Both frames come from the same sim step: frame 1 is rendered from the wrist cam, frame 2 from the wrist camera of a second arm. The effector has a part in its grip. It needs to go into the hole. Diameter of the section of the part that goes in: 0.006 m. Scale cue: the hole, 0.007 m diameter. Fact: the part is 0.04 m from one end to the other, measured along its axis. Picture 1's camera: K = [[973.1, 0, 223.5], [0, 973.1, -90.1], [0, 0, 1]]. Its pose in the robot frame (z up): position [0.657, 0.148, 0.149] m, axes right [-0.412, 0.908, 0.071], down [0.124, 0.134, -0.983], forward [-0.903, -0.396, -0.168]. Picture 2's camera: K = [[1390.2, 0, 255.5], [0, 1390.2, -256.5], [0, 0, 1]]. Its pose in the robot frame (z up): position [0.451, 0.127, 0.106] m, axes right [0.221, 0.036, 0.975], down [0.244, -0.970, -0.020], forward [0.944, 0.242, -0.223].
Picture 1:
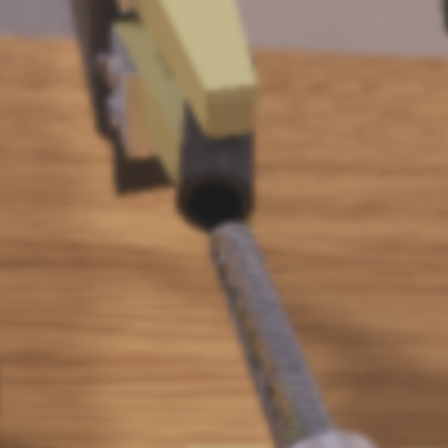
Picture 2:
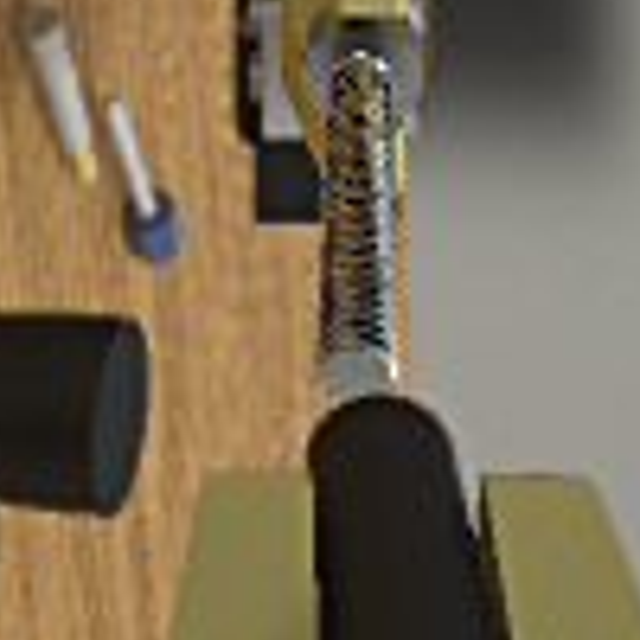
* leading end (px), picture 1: [231, 243]
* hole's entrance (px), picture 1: [214, 204]
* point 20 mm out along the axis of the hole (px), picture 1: [208, 330]
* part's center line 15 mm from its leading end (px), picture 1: [264, 330]
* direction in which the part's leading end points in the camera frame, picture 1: [-0.22, -0.30, 0.93]
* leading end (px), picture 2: [356, 377]
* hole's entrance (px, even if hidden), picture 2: [378, 459]
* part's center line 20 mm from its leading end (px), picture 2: [359, 183]
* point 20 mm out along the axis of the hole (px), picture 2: [354, 295]
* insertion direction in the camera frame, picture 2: [0.01, 0.16, -0.99]
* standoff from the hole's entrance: 6 mm
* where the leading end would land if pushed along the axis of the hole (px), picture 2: [363, 430]
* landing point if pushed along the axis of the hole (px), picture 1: [232, 211]
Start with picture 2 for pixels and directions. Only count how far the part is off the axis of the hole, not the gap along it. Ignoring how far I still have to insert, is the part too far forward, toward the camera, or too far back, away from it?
It's too far forward.
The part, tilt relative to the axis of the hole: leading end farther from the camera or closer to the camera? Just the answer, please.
farther
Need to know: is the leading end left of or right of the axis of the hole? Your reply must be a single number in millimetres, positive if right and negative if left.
-1
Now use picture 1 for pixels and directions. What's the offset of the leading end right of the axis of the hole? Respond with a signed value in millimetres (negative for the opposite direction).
2
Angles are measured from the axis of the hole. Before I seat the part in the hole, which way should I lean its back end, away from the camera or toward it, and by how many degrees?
Away from the camera, by 6 degrees.
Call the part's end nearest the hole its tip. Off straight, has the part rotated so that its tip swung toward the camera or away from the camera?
Away from the camera
